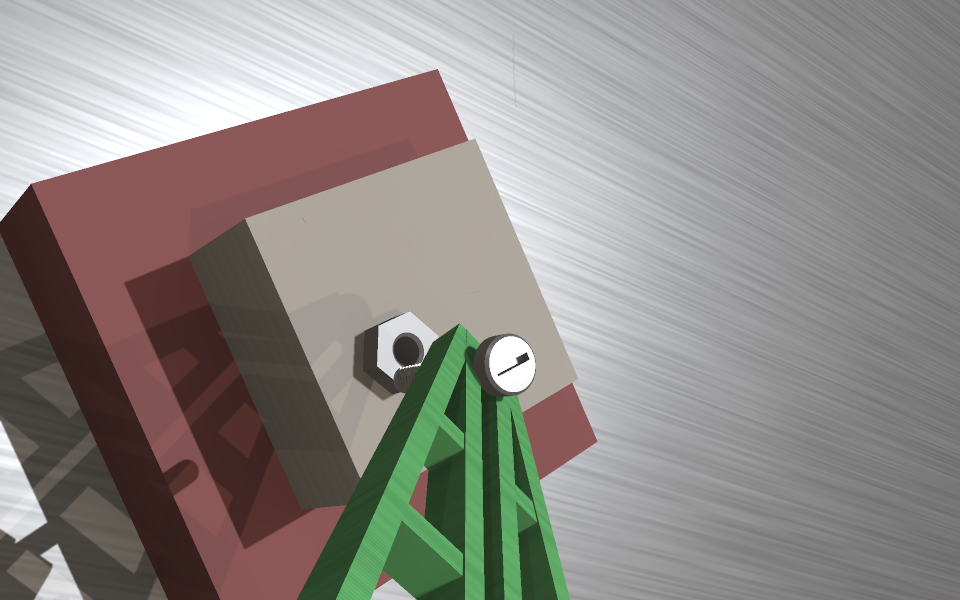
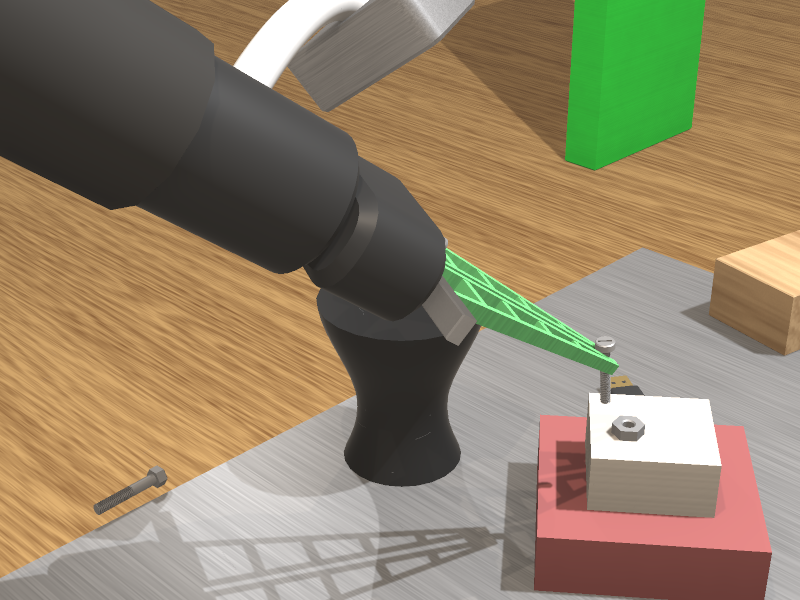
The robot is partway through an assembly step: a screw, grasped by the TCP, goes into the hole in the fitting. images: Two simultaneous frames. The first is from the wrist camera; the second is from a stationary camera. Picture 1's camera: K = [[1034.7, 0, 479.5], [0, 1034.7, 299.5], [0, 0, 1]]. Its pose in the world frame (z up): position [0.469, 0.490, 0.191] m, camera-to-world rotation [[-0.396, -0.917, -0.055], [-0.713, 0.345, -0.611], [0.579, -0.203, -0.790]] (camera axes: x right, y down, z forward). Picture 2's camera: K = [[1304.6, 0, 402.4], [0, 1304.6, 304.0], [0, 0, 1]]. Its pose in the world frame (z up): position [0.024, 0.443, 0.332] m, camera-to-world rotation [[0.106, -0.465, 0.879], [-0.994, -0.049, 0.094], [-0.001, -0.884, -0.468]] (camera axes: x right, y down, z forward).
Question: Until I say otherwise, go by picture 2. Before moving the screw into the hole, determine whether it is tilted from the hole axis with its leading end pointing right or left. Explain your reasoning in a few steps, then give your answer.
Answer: Leading end at [605, 401]
20 mm back along its center line: [605, 357]
If it were straight, that would be at [609, 356]
The difference has a component of 3.8 px left
At about 2.69 px/mm, that's 3.8 / 2.69 = 1.4 mm
Its rear end leans asin(1.4 / 20) = 4° that way, so its leading end points right
So: right
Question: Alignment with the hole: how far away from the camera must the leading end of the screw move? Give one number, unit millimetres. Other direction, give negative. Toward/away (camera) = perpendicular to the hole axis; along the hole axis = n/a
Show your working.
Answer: Picture 2: leading end at [605, 401], hole at [628, 423]
Picture 1: leading end at [404, 380], hole at [408, 350]
Let g be the gap along the axis, d the offset away from picture 2's camera, and s the offset to the right in picture 2
s ≈ -9.6 mm
In picture 2 it looks 7.5 mm out along the axis: 0.84 g + 0.54 d + 0.01 s = 7.5
In picture 1 it looks 3.9 mm across the axis (down is positive): -1.0 d - 0.05 s = 3.9
Solving: g = 11.2 mm, d = -3.4 mm
So: 3.4
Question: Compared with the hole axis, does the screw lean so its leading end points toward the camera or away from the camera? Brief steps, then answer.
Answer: Leading end at [605, 401]
20 mm back along its center line: [605, 357]
If it were straight, that would be at [609, 356]
The difference has a component of 1.4 px toward the camera
At about 1.32 px/mm, that's 1.4 / 1.32 = 1.1 mm
Its rear end leans asin(1.1 / 20) = 3° that way, so its leading end points away from the camera
So: away
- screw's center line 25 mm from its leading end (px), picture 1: [502, 365]
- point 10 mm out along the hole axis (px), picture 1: [443, 339]
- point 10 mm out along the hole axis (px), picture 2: [630, 401]
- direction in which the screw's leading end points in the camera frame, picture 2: [0.08, 0.86, 0.50]
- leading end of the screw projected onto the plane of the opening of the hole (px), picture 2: [603, 425]
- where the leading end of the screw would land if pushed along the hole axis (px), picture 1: [366, 390]
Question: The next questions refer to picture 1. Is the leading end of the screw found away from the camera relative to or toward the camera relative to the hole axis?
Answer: toward
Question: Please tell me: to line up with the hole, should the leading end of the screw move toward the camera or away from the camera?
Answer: away
